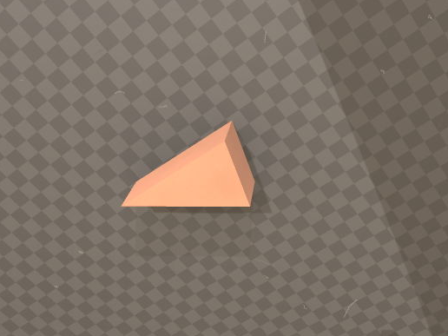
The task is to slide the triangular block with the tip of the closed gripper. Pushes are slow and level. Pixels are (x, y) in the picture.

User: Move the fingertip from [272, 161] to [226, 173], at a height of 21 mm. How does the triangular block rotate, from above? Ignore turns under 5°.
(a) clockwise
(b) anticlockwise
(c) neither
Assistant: c
